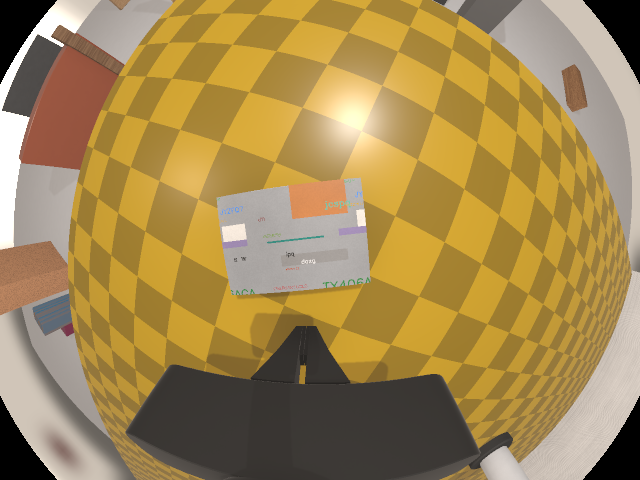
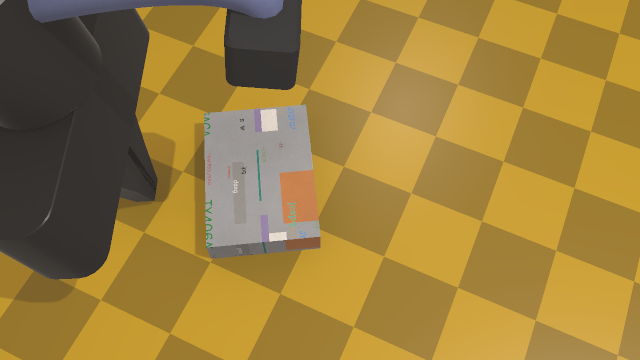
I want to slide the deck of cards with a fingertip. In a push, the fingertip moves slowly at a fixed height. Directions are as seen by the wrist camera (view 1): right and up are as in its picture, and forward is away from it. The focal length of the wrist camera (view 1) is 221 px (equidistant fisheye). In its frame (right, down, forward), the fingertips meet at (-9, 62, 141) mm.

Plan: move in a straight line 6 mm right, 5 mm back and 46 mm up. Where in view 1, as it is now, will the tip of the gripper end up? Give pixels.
(315, 266)

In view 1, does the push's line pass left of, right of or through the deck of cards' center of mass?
Right of it

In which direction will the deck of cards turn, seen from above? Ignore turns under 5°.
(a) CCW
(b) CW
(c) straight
a

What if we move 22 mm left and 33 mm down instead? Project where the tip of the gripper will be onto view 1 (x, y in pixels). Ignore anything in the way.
(277, 369)

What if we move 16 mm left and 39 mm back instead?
(271, 359)

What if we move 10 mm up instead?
(306, 317)
